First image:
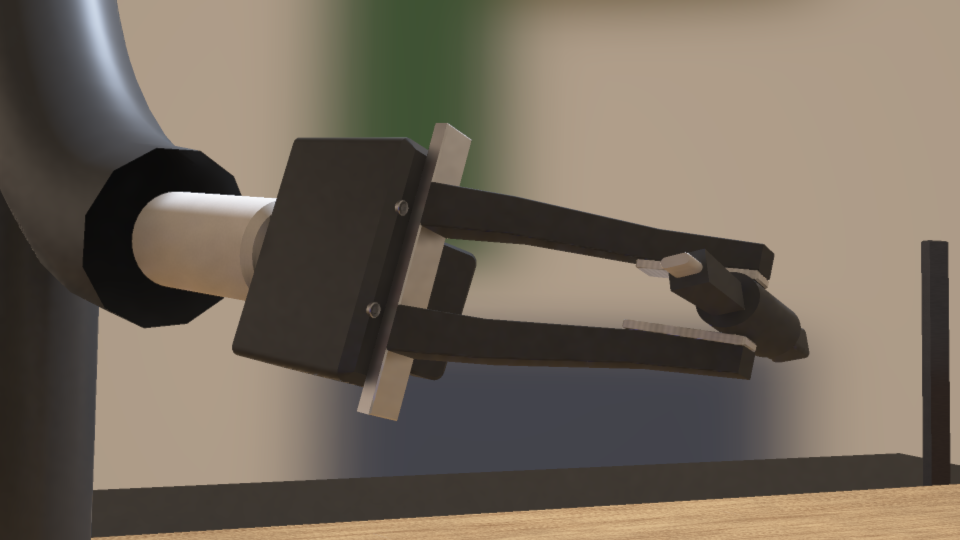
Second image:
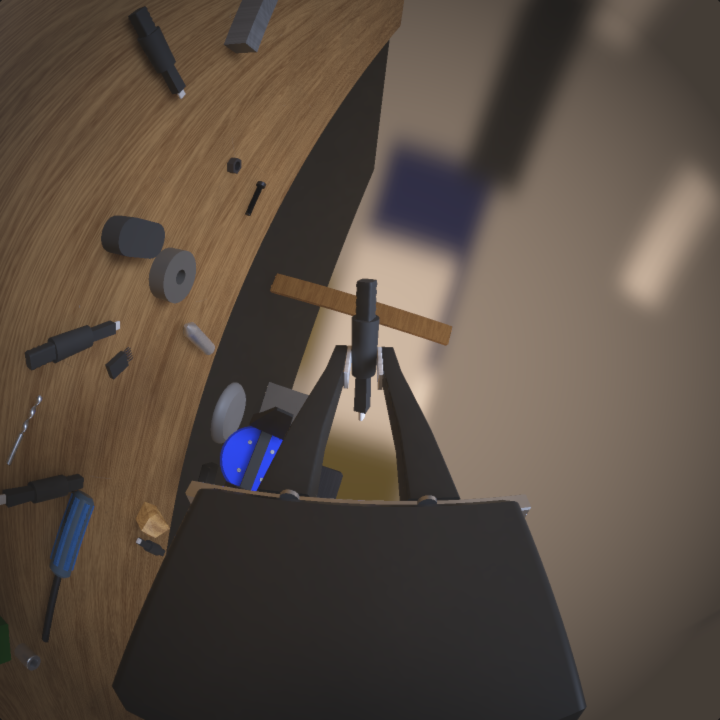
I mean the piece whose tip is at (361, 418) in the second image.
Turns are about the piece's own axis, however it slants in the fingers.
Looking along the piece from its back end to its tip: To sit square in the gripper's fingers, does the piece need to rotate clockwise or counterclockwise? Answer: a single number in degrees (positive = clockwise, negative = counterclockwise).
-19
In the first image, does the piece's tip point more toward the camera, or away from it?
Toward
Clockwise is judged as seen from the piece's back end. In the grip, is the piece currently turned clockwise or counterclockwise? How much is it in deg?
Clockwise, 19°
